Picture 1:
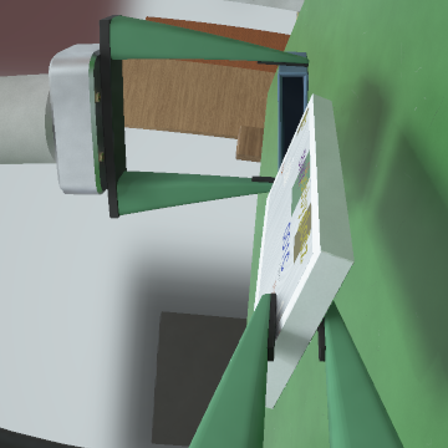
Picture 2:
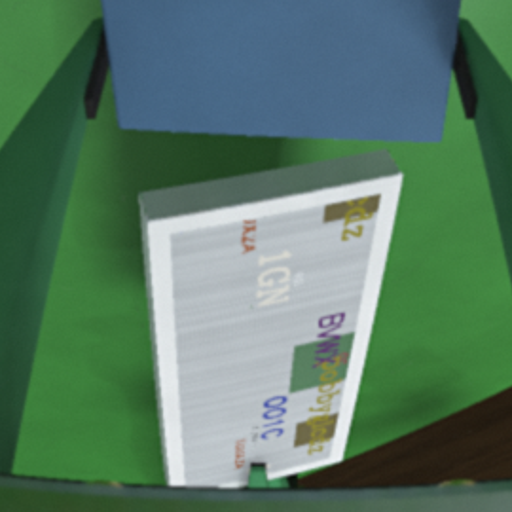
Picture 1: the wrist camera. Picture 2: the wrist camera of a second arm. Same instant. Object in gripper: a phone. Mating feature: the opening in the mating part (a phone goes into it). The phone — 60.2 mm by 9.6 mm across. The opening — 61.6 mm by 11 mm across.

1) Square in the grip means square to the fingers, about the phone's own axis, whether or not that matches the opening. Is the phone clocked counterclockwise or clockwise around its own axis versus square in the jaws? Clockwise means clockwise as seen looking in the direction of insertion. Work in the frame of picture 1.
clockwise
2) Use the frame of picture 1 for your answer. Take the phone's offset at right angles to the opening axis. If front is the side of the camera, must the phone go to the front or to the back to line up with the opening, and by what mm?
To the front, 1.7 mm.
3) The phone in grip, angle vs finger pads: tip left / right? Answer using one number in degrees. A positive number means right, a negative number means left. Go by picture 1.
0.4
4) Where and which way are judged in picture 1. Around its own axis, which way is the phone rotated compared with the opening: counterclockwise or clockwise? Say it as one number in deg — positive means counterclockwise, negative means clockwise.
-21.8
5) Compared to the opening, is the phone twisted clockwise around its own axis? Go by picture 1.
yes
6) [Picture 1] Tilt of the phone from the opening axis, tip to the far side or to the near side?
near side
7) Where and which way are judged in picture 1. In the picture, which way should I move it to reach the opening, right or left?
left
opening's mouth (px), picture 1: [292, 133]
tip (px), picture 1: [297, 151]
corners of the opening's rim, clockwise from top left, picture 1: [282, 76], [304, 76], [302, 187], [282, 187]
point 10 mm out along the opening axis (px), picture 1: [292, 139]
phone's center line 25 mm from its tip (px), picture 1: [297, 172]
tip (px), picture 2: [273, 183]
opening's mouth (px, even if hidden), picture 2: [280, 113]
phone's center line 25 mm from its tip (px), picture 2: [268, 256]
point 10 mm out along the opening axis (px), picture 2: [280, 149]
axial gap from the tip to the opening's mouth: 23.0 mm
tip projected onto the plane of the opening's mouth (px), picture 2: [273, 105]
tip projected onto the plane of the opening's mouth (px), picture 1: [297, 137]
